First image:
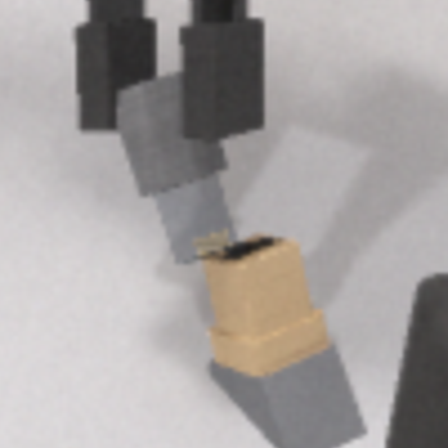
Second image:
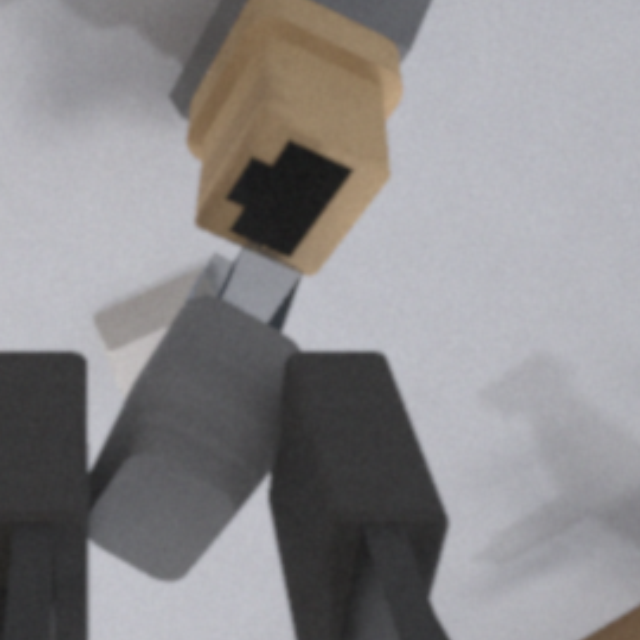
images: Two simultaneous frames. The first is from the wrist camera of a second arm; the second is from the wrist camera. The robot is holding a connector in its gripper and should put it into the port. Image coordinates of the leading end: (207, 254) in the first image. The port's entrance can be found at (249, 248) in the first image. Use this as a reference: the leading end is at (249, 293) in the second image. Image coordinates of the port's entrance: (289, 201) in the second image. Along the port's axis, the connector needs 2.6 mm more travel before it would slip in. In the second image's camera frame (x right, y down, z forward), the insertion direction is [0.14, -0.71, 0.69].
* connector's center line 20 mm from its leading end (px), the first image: (177, 159)
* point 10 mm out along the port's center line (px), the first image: (239, 202)
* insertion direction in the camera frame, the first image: [0.25, 0.91, 0.32]
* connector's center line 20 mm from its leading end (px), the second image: (203, 405)
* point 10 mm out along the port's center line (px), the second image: (288, 262)
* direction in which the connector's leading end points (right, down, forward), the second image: [0.32, -0.60, 0.73]
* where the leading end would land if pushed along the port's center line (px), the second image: (249, 278)
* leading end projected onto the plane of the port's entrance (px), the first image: (210, 267)

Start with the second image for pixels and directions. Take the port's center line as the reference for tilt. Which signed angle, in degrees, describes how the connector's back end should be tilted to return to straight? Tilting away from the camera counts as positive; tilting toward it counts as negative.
+7°

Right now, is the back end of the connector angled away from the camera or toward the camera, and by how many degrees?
Toward the camera, 7 degrees

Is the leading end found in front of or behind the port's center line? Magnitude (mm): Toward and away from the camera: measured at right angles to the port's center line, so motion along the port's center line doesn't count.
behind, 10 mm

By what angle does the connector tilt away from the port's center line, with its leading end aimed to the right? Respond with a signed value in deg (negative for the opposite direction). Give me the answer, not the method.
10

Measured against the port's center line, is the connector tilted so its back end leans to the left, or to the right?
left
